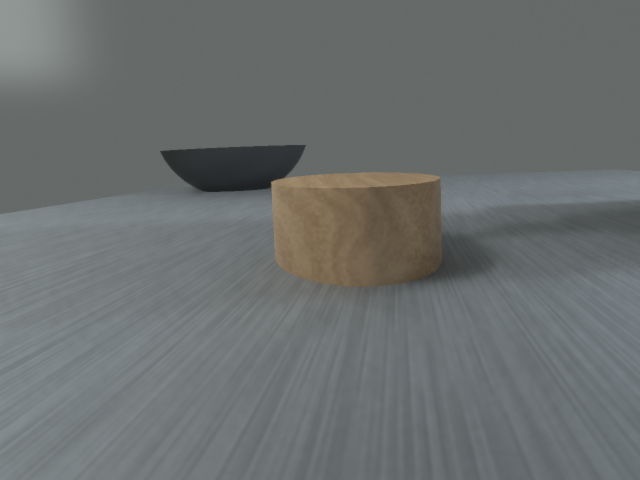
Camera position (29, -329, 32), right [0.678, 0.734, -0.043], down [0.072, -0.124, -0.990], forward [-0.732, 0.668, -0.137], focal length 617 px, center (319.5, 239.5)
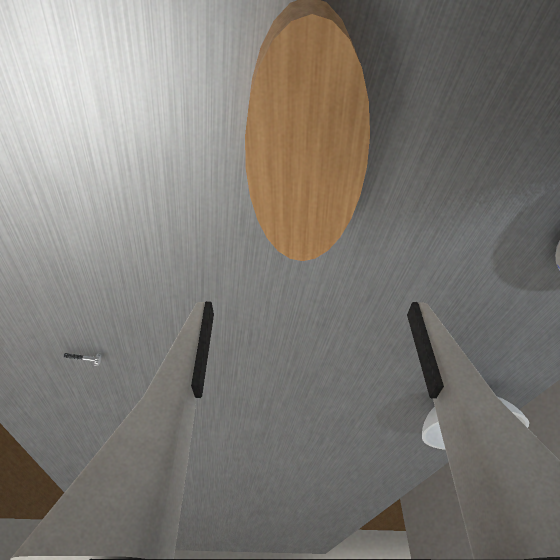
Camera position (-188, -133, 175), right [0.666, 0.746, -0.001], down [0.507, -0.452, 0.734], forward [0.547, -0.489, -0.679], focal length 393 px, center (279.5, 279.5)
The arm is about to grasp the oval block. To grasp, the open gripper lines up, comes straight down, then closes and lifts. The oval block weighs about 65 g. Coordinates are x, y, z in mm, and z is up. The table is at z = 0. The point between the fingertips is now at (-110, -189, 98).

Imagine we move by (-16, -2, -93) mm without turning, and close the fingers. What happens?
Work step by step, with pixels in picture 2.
Open fingertips: (207, 131) and (342, 131)
Their height above the table: 5 mm
Way in: a finger hits the oval block at (350, 160).
Answer: A finger hits the oval block on the way in.

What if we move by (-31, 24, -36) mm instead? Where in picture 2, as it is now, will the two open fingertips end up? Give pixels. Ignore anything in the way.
(201, 132) and (405, 133)

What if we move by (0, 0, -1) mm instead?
(213, 305) and (408, 305)

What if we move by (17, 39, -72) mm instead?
(329, 150) and (477, 151)
